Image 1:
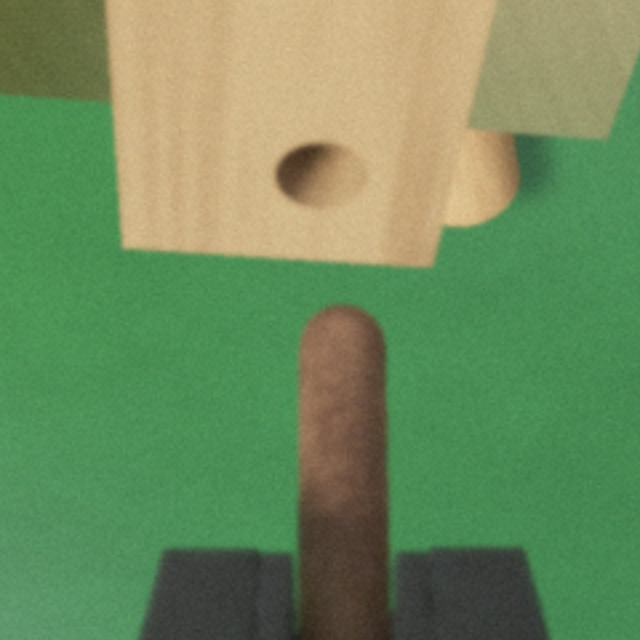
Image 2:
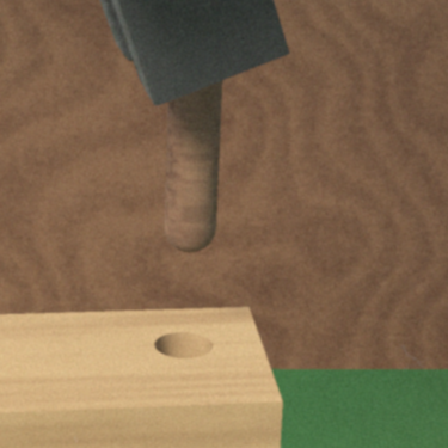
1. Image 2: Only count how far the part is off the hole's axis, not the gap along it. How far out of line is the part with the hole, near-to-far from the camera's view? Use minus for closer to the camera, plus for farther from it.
+2 mm

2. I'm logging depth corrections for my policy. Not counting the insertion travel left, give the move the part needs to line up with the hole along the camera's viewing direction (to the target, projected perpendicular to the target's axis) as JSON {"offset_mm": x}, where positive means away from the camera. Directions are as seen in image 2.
{"offset_mm": -2}

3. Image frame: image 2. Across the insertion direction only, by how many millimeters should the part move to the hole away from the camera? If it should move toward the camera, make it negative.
-2 mm
